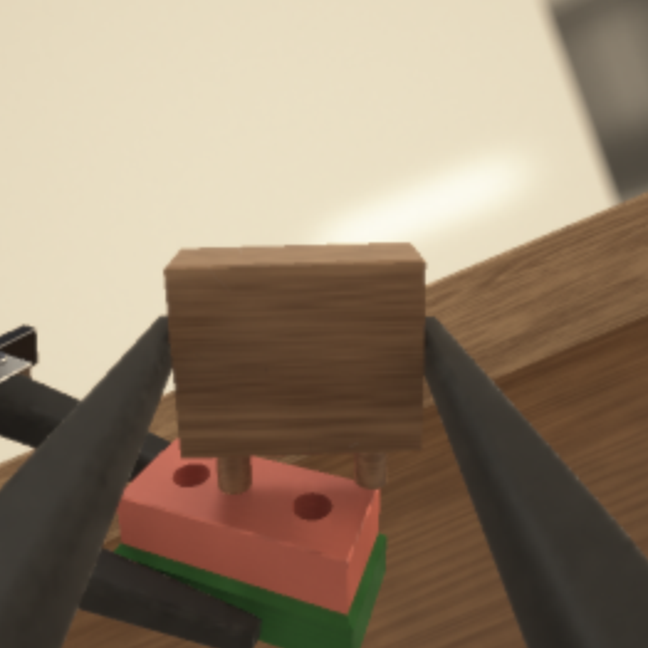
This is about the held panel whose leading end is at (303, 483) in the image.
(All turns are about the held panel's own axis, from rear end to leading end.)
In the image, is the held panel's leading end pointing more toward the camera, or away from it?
away
